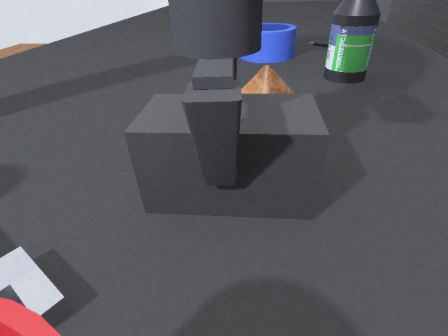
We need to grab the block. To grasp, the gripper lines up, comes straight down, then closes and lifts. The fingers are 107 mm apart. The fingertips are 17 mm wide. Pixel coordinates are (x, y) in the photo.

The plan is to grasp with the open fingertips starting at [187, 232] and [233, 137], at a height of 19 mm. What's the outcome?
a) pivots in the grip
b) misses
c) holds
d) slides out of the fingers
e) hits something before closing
c
